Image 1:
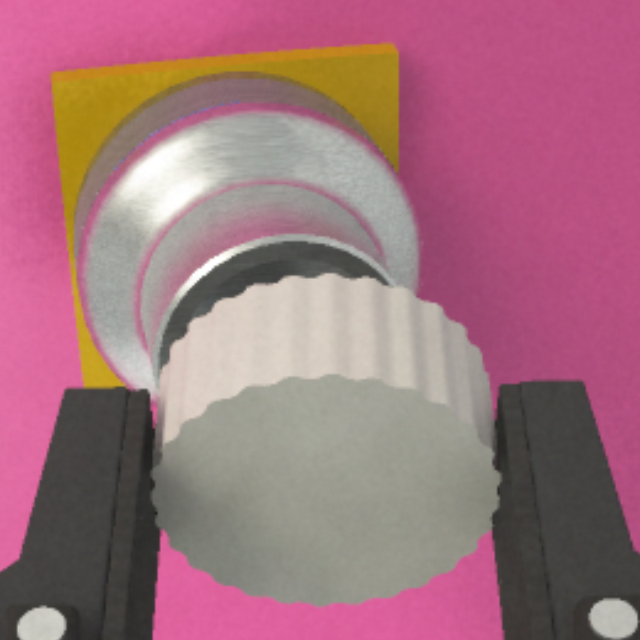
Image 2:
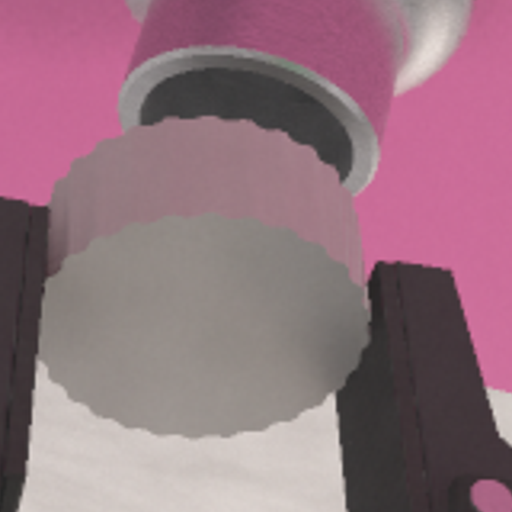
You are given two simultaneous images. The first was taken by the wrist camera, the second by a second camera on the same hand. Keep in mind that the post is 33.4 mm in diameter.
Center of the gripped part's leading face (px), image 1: (324, 399)
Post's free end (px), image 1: (286, 360)
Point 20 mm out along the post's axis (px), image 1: (317, 440)
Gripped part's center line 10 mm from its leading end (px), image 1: (325, 464)
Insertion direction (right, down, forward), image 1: [-0.20, -0.51, 0.84]
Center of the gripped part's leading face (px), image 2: (199, 239)
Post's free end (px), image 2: (245, 141)
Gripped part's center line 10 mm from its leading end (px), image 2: (200, 300)
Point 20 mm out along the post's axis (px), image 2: (207, 276)
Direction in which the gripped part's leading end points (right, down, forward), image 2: [-0.01, -0.74, 0.68]
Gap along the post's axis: 14.4 mm
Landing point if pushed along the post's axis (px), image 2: (226, 144)
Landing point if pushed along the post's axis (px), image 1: (301, 344)
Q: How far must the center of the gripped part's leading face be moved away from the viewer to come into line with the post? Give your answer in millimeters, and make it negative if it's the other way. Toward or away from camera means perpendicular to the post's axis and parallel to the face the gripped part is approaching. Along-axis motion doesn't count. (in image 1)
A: 1.2
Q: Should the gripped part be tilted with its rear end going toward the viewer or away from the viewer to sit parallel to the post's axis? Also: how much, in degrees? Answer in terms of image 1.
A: 12 degrees toward
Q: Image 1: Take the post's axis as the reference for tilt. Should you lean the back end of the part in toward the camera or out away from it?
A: toward
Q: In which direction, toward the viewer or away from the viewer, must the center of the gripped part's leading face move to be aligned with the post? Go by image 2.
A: Toward
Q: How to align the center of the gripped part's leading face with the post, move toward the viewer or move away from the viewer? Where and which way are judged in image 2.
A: Toward
